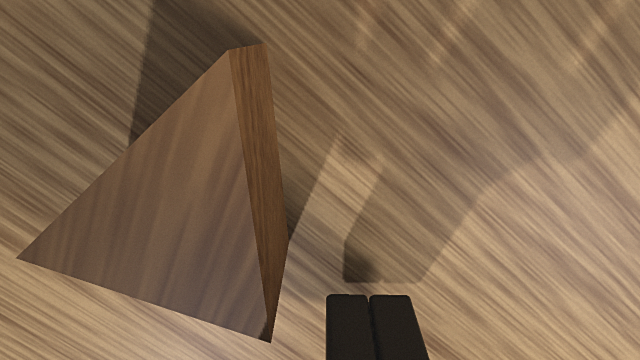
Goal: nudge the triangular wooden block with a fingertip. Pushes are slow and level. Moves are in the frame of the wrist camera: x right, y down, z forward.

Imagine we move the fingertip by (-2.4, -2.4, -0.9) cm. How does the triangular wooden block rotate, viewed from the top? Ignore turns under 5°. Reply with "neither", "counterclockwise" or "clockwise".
clockwise
